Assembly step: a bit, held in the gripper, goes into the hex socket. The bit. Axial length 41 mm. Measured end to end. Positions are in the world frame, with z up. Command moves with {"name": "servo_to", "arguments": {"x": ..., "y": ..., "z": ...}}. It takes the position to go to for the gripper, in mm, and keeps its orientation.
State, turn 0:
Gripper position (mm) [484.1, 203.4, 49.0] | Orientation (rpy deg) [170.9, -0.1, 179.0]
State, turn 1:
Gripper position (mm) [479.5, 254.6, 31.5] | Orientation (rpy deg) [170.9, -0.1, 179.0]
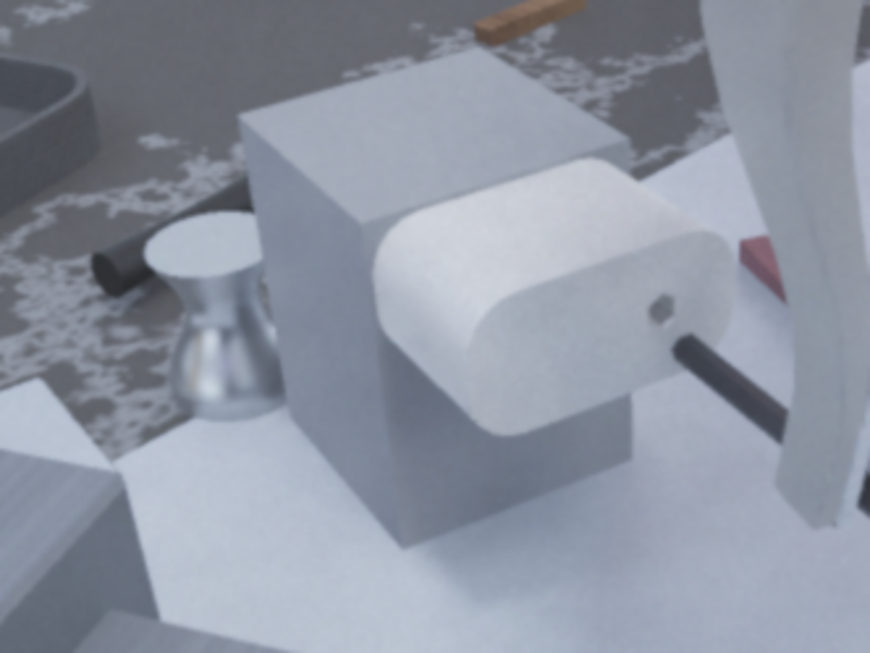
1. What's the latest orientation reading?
[170.9, -0.1, 179.0]
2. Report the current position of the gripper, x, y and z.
[479.5, 254.6, 31.5]
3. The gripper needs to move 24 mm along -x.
{"name": "servo_to", "arguments": {"x": 455.5, "y": 254.6, "z": 31.5}}
